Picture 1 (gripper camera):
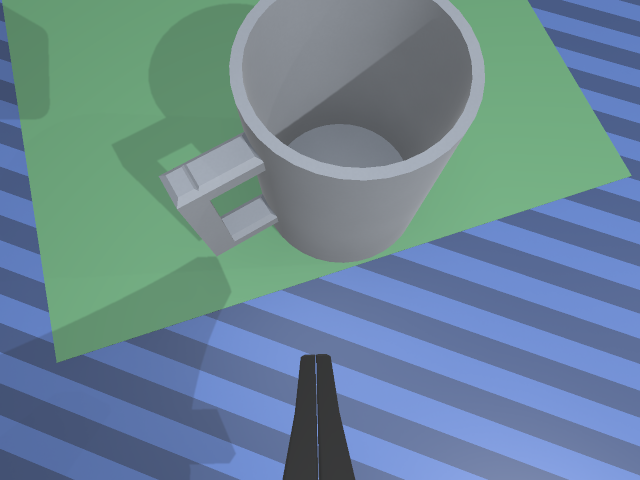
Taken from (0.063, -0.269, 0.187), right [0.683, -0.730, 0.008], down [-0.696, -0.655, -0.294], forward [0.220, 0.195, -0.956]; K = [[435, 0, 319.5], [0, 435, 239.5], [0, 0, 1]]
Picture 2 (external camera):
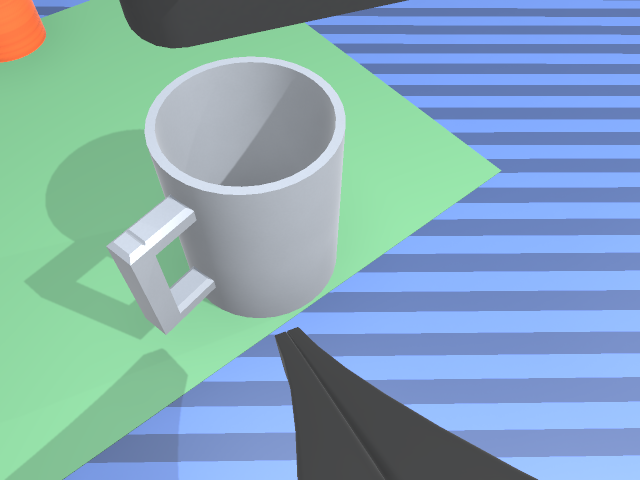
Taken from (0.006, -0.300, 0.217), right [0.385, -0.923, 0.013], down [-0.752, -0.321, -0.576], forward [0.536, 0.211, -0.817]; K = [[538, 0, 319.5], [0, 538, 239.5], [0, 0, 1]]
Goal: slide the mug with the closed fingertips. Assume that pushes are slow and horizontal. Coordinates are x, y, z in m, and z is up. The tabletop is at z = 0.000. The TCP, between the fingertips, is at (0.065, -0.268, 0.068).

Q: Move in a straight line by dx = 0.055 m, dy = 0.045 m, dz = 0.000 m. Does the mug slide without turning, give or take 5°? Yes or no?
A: Yes

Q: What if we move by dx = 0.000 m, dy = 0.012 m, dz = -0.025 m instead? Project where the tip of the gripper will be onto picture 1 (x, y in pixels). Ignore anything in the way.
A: (289, 342)

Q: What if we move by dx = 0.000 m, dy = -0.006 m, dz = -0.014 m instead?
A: (330, 381)

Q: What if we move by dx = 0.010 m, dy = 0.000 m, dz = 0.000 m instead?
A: (342, 337)

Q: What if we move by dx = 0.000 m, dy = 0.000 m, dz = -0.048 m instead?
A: (316, 369)

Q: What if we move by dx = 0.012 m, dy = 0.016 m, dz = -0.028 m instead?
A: (305, 307)

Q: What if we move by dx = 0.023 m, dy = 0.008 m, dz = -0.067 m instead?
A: (339, 314)

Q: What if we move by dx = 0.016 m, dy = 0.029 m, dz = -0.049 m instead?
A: (290, 284)
